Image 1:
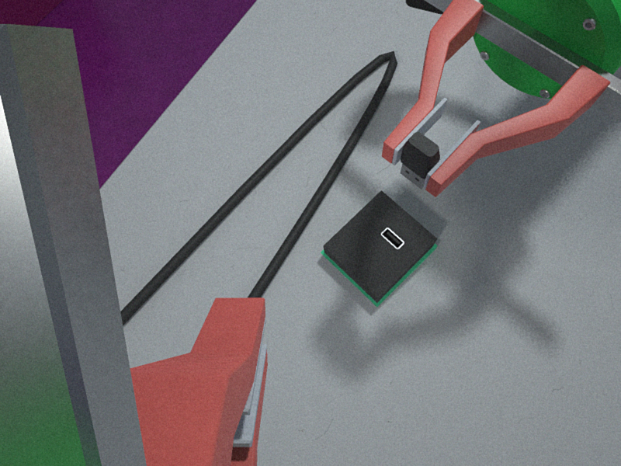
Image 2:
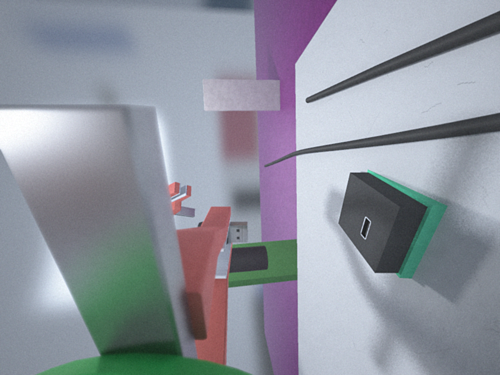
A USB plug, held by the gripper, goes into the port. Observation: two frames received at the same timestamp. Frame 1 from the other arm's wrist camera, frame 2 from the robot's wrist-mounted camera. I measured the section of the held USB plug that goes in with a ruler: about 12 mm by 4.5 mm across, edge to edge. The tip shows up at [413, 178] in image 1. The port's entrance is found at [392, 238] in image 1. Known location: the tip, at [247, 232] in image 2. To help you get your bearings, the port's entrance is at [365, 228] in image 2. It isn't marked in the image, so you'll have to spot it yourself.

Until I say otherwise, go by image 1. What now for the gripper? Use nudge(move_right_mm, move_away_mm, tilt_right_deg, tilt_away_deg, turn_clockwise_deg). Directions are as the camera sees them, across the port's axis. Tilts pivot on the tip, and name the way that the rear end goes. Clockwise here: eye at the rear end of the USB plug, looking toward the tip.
nudge(-1.8, -3.6, 0, 0, 3)
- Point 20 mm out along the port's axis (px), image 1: [395, 226]
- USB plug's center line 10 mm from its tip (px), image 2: [231, 232]
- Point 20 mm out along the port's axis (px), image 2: [333, 228]
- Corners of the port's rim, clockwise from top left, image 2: [365, 217], [370, 222], [365, 238], [360, 233]
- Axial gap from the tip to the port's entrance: 73.4 mm
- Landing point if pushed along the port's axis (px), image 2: [369, 232]
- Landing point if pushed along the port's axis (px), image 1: [397, 233]
